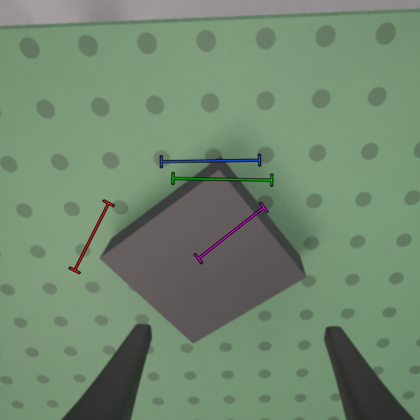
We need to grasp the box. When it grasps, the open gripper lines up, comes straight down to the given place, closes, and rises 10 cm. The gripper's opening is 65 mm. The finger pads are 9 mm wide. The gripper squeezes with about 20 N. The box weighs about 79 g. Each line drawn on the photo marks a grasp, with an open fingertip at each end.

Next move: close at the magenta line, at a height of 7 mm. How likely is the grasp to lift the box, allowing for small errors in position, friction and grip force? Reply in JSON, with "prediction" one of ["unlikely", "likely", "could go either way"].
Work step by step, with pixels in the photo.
Open fingertips: [198, 258] and [263, 207]
Way in: a finger hits the box at [190, 272].
Answer: {"prediction": "unlikely"}
